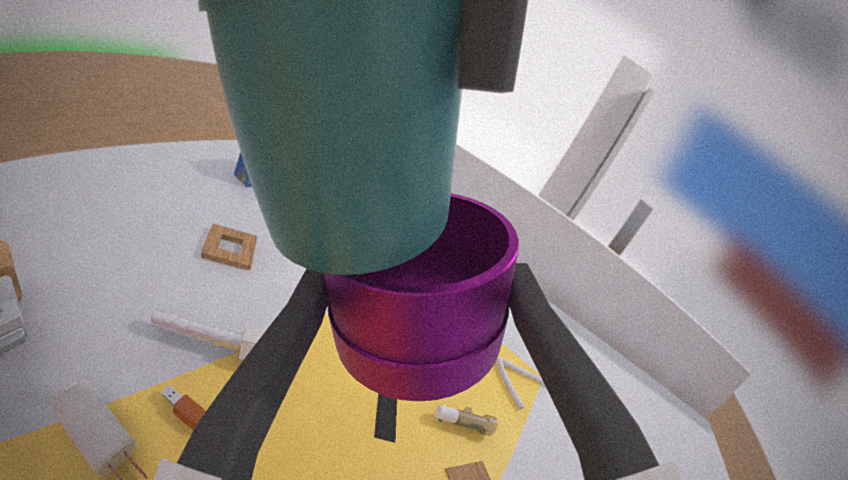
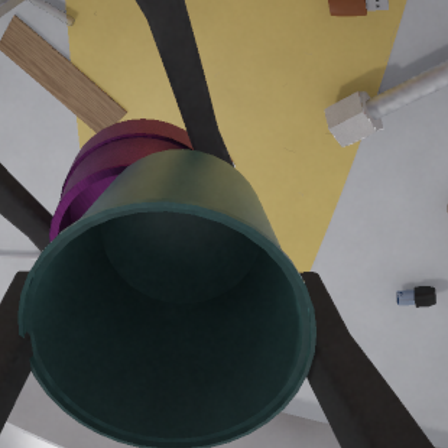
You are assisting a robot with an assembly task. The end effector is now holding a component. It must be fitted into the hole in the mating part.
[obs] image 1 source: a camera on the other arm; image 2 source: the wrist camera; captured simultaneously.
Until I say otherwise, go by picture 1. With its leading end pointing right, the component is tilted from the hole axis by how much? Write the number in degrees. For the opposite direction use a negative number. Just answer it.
1
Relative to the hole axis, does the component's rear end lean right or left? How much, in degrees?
left, 1°
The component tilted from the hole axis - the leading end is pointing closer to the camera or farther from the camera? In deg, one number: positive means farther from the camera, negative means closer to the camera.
9
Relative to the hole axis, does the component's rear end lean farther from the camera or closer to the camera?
closer
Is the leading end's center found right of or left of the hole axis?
left
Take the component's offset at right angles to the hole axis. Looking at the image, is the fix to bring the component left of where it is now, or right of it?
The fix is to bring it right.
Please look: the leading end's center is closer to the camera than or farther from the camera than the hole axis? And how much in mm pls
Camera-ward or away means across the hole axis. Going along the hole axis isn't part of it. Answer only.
closer, 0.9 mm
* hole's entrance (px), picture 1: (419,228)
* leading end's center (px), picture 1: (357,208)
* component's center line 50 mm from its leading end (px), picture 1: (341,36)
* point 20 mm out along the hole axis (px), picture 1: (419,168)
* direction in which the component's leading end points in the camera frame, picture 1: [-0.02, 0.76, 0.65]
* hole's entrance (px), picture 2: (138,248)
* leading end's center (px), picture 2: (181,231)
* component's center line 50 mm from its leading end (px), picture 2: (169,312)
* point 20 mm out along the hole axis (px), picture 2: (134,282)
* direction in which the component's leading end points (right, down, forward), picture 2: [0.06, -0.39, 0.92]
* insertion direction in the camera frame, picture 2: [-0.02, -0.52, 0.85]
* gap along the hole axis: 8.4 mm
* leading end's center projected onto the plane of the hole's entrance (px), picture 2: (180,219)
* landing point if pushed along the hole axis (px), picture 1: (359,233)
